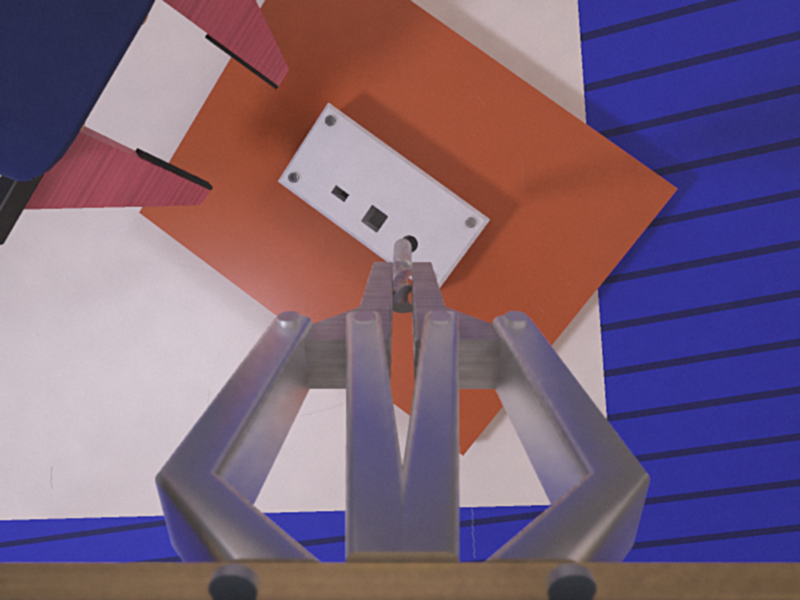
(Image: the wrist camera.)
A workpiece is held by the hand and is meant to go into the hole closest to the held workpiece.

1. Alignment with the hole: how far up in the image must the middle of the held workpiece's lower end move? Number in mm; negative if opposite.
0
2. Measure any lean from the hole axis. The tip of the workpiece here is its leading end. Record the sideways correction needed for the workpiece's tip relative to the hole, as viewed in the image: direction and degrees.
Right, 8°
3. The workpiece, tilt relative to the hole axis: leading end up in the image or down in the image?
Up
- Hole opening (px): (409, 244)
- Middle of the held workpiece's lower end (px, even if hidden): (402, 246)
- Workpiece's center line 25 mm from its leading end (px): (402, 265)
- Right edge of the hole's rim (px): (418, 244)
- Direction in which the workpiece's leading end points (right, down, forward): [0.00, -0.31, 0.95]
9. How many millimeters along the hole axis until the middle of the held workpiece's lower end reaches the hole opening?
Hard to tell when looking along the axis: about 16 to 40 mm. A look from the side would settle it.
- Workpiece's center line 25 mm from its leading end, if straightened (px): (390, 249)
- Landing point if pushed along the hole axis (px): (415, 243)
